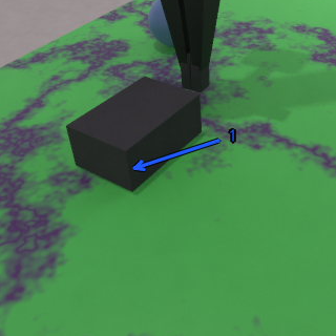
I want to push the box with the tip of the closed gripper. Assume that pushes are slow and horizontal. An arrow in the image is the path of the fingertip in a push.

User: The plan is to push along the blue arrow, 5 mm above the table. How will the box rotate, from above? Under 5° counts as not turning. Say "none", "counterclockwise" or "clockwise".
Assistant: clockwise

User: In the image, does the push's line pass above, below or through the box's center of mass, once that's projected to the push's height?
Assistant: Below it

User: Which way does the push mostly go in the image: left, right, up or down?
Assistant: left
